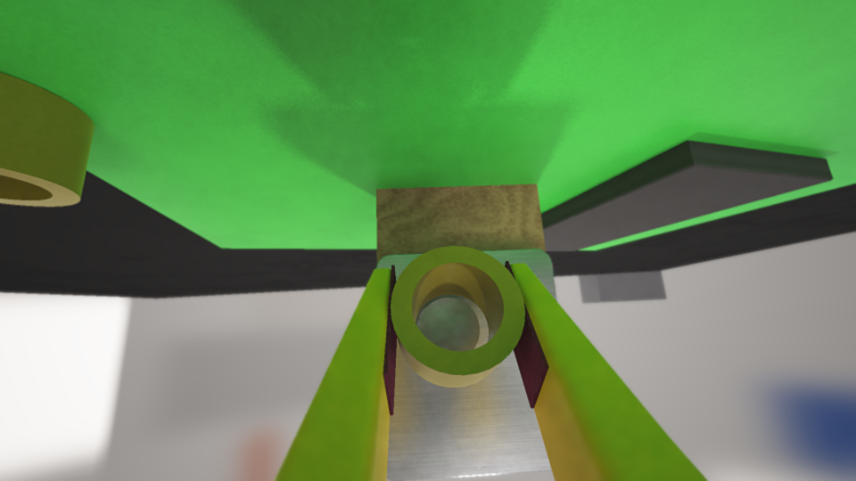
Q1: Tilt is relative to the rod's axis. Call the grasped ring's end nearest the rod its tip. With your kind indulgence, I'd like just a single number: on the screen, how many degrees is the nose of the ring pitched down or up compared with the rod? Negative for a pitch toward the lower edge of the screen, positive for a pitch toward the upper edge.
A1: -18°
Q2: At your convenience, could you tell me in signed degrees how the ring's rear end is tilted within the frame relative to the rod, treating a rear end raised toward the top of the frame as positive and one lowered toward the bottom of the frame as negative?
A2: +18°
